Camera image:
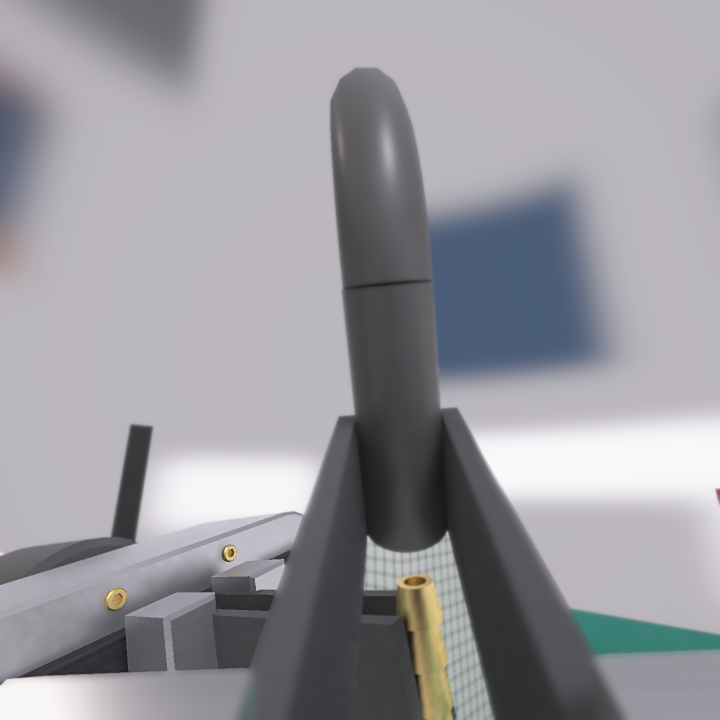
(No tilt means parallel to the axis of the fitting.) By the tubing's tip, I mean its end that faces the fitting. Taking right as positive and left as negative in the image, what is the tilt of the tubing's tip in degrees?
-1.8°
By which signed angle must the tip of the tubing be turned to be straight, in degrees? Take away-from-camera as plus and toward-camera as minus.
-19.7°
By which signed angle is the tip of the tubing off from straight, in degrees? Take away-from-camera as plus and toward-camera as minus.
+19.7°
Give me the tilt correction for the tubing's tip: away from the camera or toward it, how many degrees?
Toward the camera, 19.7°
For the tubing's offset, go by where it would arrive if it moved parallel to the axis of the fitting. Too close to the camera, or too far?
Too close.
